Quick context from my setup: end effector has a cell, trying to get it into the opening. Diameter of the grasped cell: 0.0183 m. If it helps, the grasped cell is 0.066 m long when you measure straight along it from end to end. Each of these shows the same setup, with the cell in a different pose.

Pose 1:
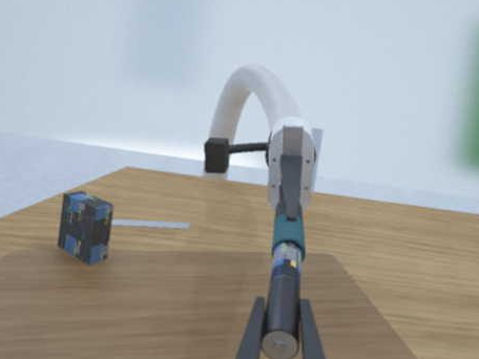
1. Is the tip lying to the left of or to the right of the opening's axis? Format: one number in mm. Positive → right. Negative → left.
-0.7
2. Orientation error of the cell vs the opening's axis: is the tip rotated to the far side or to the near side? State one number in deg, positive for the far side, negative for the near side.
0
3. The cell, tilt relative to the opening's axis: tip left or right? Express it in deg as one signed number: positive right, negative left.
3
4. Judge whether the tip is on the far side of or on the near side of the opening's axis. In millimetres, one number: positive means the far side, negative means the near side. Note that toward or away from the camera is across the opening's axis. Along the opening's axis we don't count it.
-5.5

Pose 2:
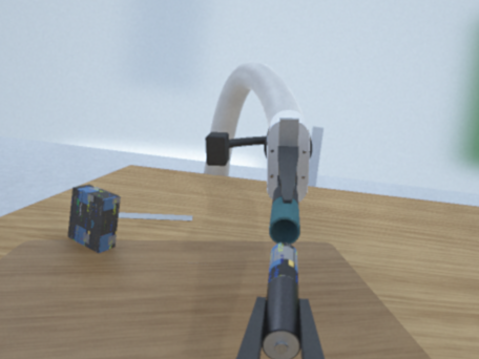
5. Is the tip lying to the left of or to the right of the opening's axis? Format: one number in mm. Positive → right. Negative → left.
0.0
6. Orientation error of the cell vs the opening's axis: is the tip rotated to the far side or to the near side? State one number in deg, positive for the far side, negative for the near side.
0
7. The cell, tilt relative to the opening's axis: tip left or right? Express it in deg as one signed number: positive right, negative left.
0
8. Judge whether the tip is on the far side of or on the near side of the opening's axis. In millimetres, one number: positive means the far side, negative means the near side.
0.0

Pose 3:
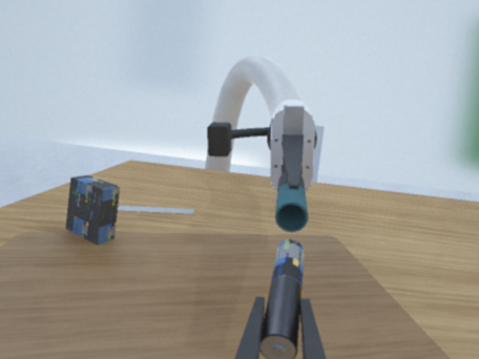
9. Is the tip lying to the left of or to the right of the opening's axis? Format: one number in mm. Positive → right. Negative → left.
-0.7
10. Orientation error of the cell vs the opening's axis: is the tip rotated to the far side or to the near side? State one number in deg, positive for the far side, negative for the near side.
-5
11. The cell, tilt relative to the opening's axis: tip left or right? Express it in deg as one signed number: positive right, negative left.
6
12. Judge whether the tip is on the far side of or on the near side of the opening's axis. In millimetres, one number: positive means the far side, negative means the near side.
12.8

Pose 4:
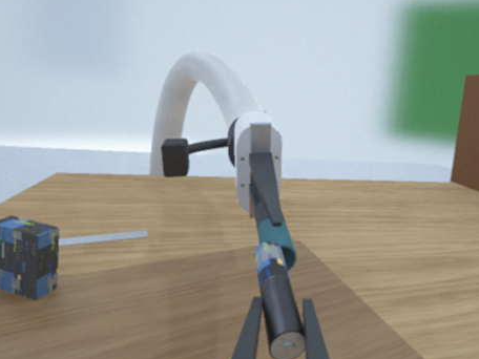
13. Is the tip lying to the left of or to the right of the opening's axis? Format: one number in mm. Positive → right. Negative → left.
-6.9
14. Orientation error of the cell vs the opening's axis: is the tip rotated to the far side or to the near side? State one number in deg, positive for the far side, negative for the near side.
1
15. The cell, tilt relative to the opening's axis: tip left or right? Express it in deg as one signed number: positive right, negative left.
0
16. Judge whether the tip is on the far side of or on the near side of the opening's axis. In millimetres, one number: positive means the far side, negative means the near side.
-12.6

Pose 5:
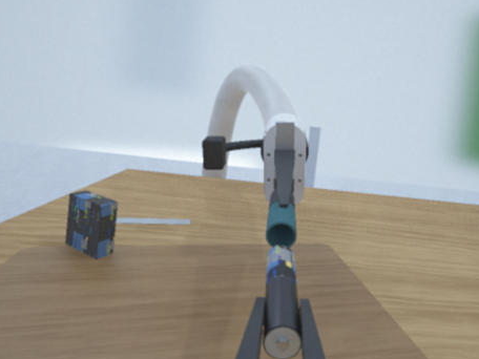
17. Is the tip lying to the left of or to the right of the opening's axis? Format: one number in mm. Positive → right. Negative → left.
0.1
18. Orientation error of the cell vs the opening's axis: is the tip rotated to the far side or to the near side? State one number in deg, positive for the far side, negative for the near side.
3
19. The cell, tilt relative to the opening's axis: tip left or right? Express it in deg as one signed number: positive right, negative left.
-2
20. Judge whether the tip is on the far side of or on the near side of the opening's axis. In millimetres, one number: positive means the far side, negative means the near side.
-2.8

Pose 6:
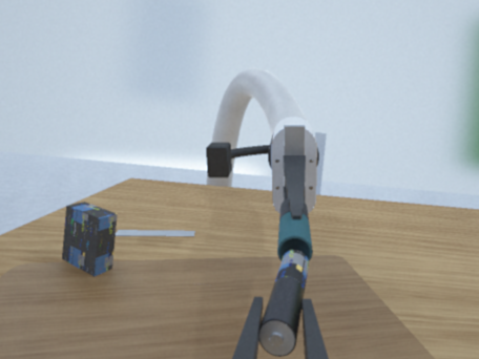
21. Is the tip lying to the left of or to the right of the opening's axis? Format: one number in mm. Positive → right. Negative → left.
0.1
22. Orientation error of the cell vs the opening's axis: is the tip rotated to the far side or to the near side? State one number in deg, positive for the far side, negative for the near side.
7
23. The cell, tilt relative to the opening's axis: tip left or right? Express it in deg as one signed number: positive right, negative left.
9
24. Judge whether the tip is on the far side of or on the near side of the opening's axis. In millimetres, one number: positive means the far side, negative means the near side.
5.1
